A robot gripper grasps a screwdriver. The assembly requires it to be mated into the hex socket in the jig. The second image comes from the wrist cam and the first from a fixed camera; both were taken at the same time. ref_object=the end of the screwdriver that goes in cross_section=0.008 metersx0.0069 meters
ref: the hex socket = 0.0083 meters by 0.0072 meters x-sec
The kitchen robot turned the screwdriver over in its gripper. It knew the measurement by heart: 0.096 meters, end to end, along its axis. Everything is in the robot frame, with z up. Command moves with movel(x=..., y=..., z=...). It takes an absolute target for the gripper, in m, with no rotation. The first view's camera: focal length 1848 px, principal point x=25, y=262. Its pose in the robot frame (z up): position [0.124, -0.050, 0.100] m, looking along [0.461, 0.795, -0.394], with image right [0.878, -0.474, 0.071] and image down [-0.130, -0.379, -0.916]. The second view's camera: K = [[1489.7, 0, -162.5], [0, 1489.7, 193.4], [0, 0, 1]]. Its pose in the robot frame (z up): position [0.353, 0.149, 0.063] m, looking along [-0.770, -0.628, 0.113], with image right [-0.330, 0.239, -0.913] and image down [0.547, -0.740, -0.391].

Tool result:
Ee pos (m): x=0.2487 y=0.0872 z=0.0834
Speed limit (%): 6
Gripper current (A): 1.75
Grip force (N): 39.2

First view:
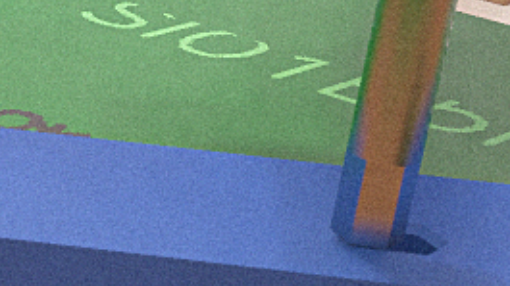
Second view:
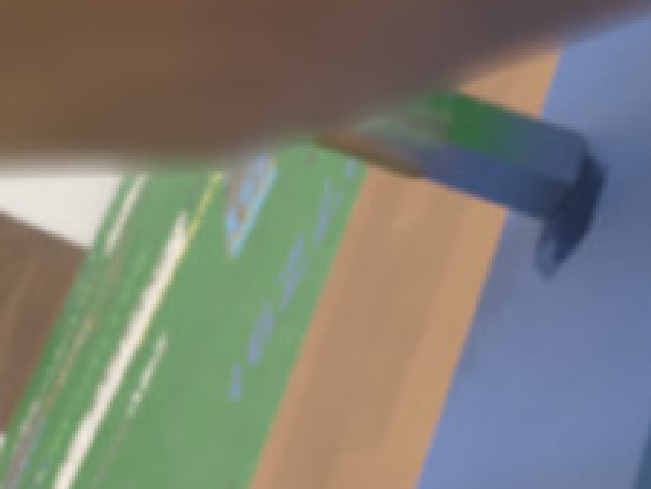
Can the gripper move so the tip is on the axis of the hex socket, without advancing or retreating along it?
movel(x=0.2534, y=0.0868, z=0.0834)
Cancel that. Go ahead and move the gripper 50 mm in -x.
movel(x=0.1987, y=0.0872, z=0.0834)
